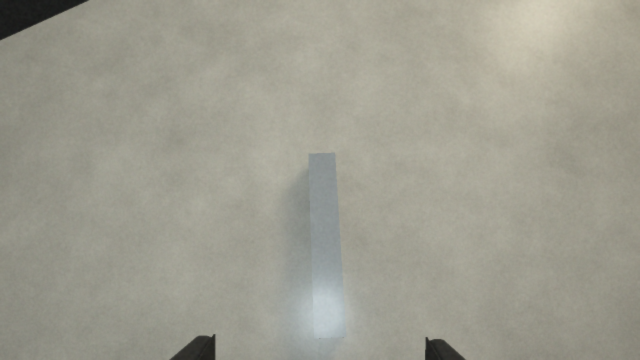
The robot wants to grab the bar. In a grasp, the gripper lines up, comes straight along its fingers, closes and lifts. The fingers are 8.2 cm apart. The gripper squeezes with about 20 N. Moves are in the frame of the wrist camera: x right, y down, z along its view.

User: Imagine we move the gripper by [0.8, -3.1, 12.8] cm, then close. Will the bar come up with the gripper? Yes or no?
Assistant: Yes
